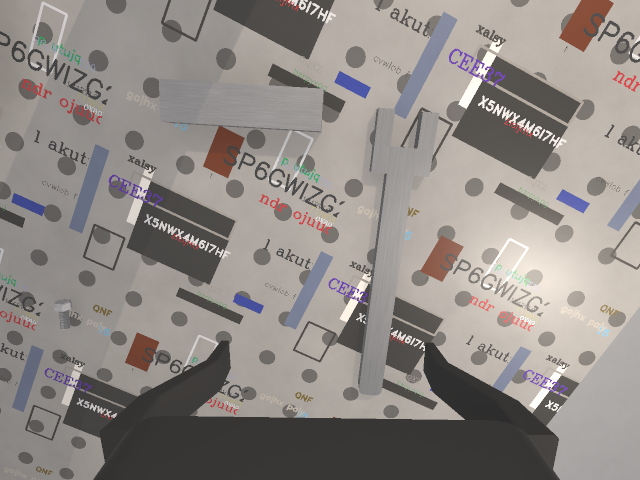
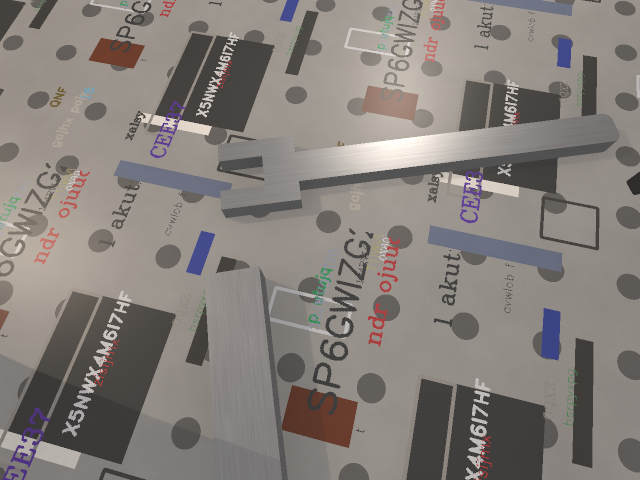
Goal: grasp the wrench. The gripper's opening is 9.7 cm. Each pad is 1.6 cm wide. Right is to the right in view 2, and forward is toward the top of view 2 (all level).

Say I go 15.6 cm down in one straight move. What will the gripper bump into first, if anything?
The wrench
